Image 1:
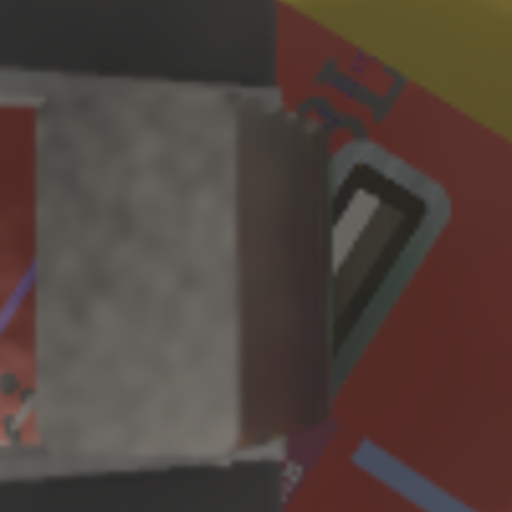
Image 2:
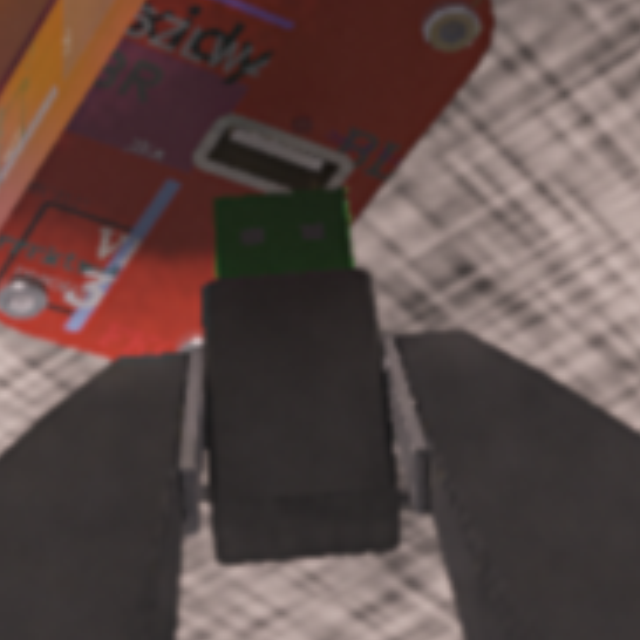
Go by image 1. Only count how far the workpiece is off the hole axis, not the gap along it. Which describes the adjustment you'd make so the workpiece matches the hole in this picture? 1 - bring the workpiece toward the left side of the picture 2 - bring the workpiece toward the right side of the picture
2
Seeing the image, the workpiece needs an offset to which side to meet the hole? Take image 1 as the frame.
The right
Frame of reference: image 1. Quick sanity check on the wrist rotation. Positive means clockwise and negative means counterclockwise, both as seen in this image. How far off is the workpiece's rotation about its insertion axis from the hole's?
-33°
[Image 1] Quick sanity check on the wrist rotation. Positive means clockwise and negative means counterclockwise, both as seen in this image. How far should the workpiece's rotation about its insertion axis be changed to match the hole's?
33°
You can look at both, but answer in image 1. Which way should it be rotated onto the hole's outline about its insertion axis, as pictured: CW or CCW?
CW
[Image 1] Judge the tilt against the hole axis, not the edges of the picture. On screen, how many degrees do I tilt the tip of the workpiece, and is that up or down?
2°, down
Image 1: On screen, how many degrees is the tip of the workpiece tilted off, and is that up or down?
2°, up
